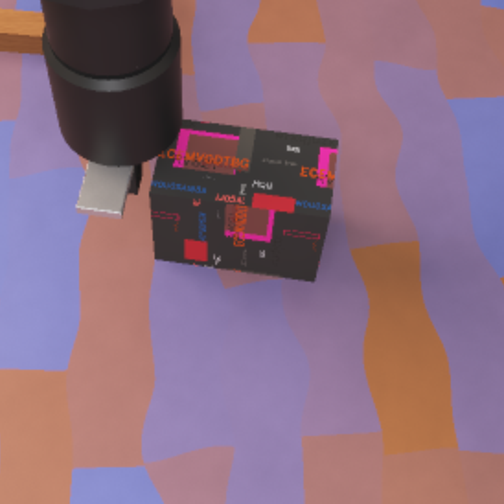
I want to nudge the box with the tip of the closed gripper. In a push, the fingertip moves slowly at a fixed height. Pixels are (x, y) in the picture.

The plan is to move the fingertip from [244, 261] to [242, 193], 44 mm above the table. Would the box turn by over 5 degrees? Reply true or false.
false
